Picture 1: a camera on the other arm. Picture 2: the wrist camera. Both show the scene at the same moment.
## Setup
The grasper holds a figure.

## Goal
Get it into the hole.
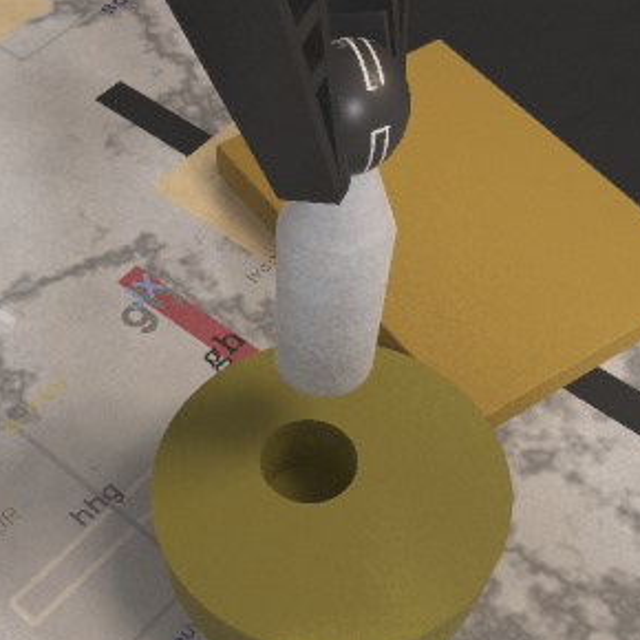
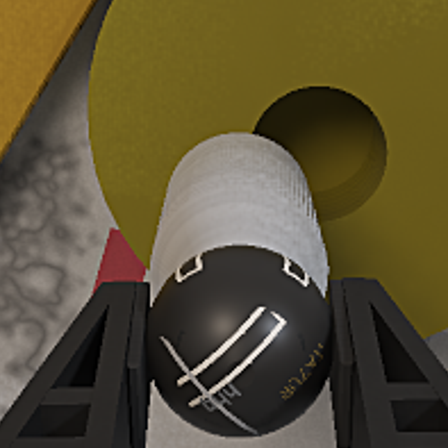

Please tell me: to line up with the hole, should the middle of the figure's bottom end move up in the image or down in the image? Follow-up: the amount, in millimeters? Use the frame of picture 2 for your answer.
3.6 mm up
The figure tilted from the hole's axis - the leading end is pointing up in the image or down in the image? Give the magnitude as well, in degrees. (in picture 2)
1° down
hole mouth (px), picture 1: (308, 460)
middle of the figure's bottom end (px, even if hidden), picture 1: (323, 357)
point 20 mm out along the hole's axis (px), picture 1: (311, 420)
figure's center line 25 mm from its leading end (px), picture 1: (329, 292)
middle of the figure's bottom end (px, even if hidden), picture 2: (238, 203)
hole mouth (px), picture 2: (318, 154)
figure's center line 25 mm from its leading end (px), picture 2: (238, 237)
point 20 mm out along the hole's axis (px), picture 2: (325, 176)
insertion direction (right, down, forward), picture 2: [-0.01, -0.18, 0.98]
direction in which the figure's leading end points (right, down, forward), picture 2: [-0.01, -0.16, 0.99]
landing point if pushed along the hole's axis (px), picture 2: (237, 172)
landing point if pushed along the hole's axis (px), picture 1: (319, 413)
